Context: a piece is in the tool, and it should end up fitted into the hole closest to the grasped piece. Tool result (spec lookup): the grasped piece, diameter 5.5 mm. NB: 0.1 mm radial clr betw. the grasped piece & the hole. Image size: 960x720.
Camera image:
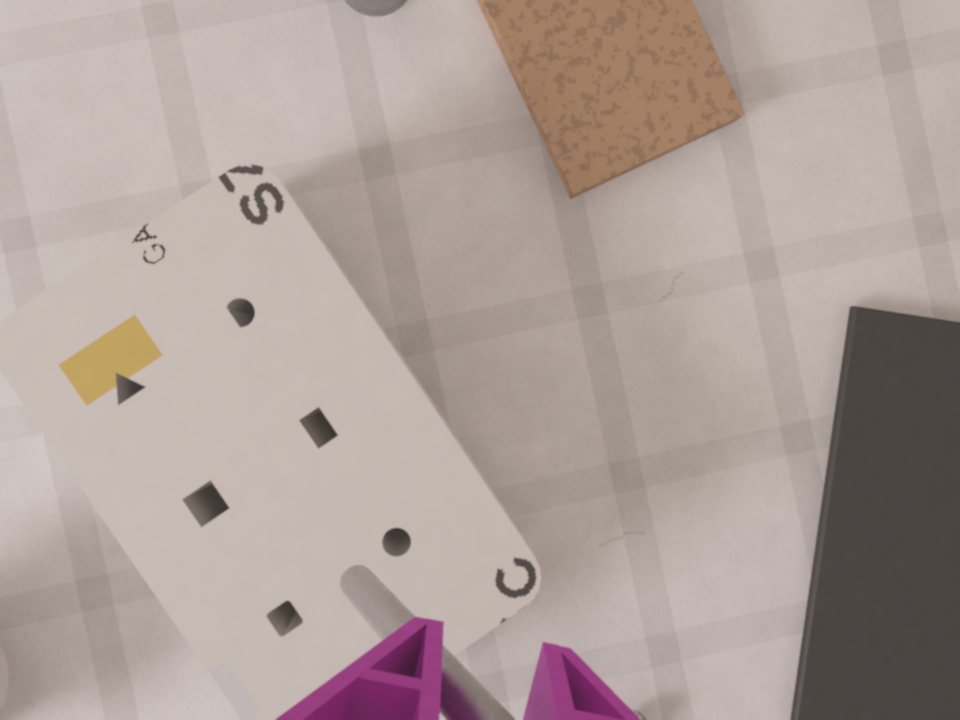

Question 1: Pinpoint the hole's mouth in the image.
(396, 542)
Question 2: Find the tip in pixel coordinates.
(356, 581)
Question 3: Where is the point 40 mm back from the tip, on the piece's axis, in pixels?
(444, 680)
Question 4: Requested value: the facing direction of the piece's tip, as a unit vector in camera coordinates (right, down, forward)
[-0.38, -0.09, 0.92]
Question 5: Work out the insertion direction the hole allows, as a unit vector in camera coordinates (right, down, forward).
[-0.05, 0.00, 1.00]
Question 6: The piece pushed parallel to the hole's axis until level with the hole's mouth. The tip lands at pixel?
(371, 540)
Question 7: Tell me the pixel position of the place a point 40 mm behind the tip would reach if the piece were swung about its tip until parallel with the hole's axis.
(329, 658)
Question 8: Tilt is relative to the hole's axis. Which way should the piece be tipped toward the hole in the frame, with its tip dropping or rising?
dropping
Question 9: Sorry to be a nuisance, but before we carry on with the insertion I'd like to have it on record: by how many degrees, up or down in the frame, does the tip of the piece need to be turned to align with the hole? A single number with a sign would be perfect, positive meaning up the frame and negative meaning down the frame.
-5°
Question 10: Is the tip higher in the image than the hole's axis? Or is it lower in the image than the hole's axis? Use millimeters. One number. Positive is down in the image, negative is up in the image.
0
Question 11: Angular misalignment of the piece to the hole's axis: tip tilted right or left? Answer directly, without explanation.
left
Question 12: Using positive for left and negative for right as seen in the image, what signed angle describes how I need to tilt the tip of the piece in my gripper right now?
-19°
